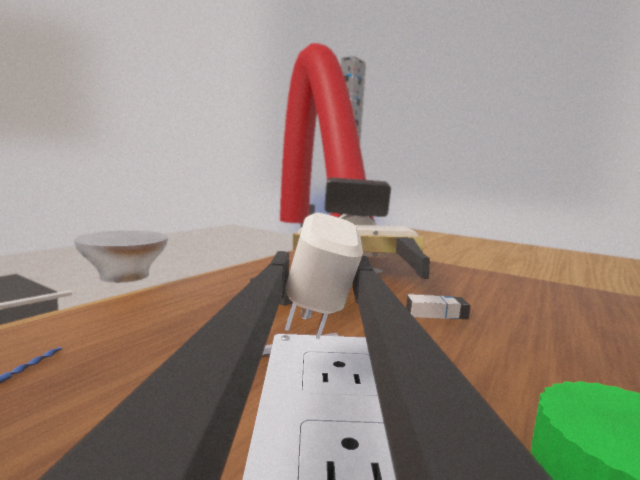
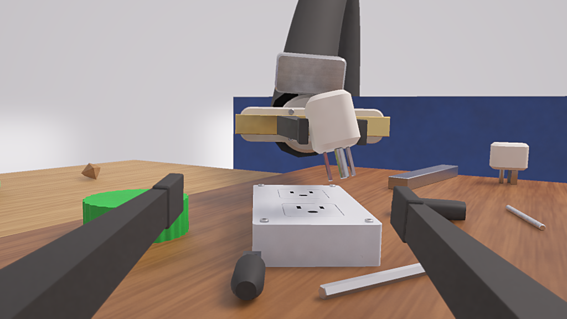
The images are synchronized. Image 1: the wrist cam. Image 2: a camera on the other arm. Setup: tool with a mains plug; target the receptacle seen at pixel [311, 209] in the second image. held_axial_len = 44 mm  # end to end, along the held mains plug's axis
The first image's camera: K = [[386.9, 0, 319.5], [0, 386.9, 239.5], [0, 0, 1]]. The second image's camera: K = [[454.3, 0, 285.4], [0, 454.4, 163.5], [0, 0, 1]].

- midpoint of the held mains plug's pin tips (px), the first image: (303, 323)
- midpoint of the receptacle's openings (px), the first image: (340, 371)
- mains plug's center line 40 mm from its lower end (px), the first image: (331, 237)
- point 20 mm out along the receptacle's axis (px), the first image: (343, 325)
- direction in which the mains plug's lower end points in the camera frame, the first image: [-0.28, 0.90, 0.34]
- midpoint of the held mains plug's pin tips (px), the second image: (343, 178)
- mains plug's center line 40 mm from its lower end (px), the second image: (326, 104)
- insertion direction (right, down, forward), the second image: [-0.02, 0.99, 0.11]
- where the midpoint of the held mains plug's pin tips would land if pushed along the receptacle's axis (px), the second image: (342, 211)
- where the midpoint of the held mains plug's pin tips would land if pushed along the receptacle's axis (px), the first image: (301, 363)

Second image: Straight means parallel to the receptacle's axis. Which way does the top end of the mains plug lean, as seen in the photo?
Left

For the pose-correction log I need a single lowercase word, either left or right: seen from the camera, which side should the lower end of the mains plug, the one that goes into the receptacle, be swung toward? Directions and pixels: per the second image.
left

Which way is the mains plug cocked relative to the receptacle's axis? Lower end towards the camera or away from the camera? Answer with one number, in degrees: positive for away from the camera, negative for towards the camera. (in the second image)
-7.5

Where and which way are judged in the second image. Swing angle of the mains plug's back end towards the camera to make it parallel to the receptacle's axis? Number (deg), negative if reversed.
+7.5

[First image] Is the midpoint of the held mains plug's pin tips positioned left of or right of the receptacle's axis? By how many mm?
left, 16.2 mm

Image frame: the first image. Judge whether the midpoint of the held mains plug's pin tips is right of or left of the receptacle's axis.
left
